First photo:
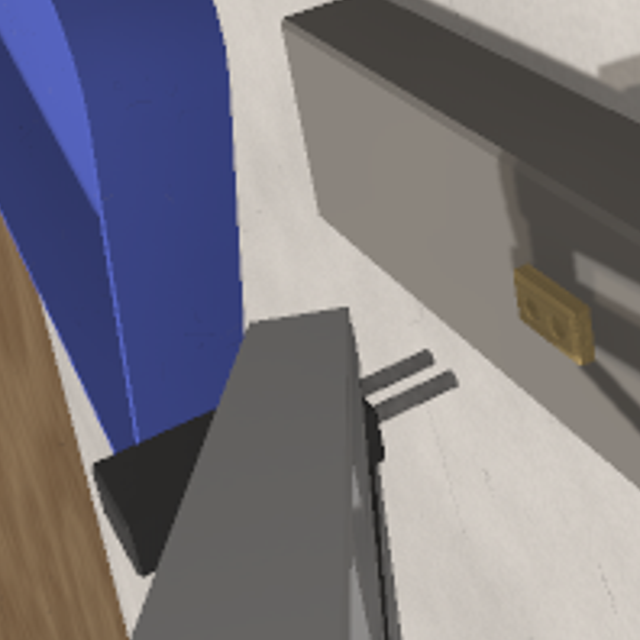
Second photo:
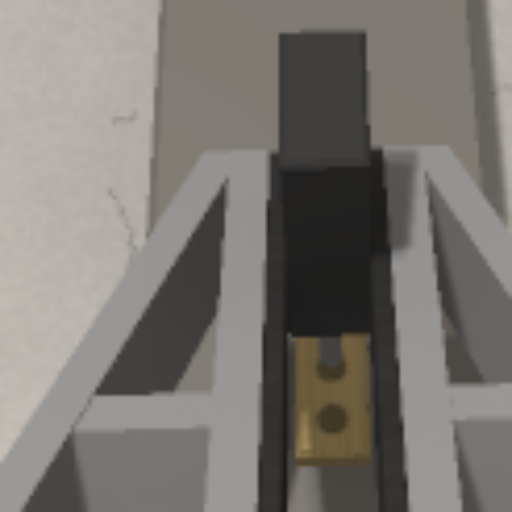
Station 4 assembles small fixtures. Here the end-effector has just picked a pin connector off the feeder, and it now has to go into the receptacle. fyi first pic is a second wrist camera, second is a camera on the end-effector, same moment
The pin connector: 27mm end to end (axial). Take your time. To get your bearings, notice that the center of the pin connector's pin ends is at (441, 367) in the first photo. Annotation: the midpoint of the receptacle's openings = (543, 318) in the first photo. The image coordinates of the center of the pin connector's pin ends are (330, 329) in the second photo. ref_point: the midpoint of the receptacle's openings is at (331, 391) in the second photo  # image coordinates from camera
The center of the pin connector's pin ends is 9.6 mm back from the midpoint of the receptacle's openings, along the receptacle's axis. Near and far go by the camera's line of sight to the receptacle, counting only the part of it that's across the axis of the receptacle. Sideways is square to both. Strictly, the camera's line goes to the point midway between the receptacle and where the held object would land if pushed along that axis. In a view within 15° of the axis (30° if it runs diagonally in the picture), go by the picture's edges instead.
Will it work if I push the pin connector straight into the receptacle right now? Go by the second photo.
Yes. It's lined up and straight, so slide it straight in.
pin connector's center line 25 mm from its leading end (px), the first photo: (137, 509)
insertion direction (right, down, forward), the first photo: [0.88, -0.31, 0.37]
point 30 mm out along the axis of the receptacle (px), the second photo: (326, 155)
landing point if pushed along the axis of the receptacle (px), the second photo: (331, 394)
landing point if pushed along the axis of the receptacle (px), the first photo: (544, 319)
